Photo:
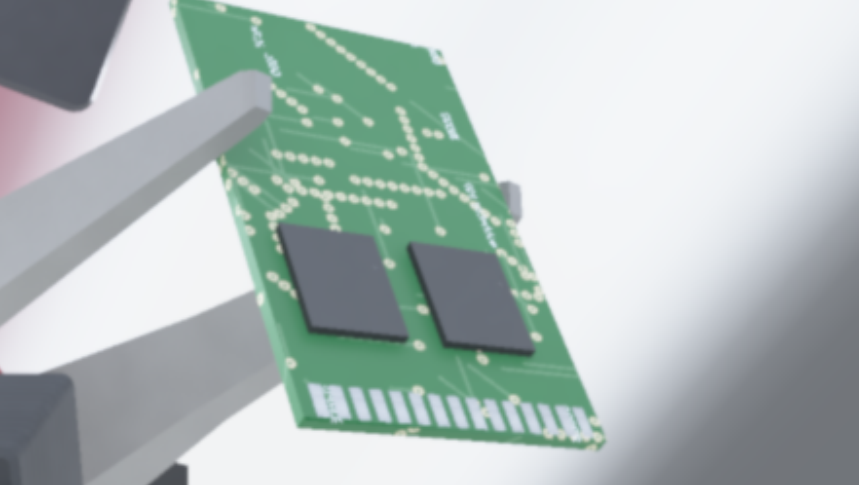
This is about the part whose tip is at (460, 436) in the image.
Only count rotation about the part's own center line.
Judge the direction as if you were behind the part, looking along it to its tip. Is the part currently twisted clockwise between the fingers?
Yes
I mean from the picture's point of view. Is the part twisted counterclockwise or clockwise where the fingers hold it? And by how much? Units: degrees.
13.2° counterclockwise
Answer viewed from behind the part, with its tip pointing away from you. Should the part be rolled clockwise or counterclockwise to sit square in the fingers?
Counterclockwise
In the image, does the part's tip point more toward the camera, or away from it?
Toward
